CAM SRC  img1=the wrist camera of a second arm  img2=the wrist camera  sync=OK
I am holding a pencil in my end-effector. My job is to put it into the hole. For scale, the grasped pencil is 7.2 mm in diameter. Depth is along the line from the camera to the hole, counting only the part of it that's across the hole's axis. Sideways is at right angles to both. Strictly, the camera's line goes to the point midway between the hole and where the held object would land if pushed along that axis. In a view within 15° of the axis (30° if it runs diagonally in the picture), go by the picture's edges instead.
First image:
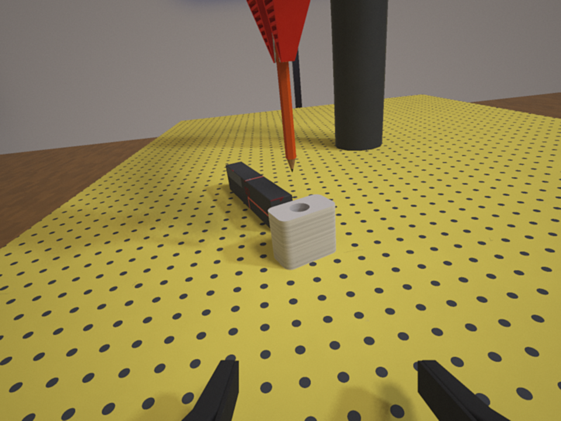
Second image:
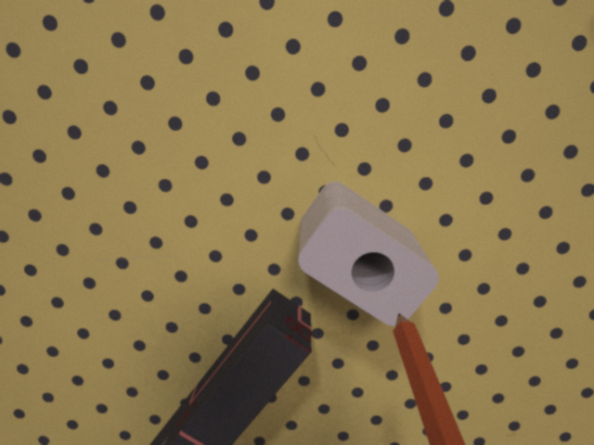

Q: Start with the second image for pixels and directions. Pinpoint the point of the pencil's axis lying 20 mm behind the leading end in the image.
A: [413, 352]

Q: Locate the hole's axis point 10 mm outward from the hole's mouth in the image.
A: [376, 284]

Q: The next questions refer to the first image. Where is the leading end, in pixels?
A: [292, 172]

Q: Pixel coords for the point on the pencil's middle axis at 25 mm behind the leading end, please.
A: [289, 135]

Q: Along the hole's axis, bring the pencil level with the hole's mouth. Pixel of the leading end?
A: [295, 209]

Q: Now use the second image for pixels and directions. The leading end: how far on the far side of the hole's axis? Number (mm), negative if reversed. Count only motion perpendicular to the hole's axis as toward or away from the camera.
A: 2.5

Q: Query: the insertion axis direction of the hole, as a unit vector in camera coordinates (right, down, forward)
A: [0.02, -0.30, 0.95]

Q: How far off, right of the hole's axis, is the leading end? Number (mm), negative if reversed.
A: 3.5

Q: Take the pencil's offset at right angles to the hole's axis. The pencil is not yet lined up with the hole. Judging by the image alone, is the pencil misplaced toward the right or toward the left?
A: Toward the right

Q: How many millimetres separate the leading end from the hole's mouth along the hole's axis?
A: 28.4 mm

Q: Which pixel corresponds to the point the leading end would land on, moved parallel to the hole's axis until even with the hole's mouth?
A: [384, 275]

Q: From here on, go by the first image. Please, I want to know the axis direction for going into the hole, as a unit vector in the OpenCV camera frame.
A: [0.09, 0.89, 0.44]

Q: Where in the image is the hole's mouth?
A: [299, 207]

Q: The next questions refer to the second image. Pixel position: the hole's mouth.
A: [372, 272]

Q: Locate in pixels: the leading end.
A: [399, 314]
